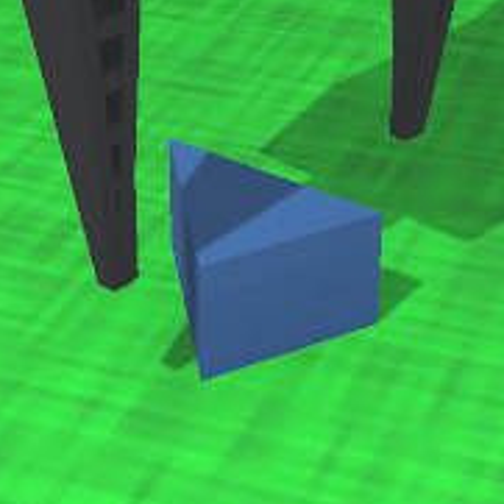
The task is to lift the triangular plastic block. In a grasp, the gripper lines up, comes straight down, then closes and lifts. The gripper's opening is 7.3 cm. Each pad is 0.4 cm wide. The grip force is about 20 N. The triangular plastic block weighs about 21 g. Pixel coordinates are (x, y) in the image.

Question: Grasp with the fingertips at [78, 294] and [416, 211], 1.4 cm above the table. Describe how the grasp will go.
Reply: It's held firmly, and lifts cleanly.
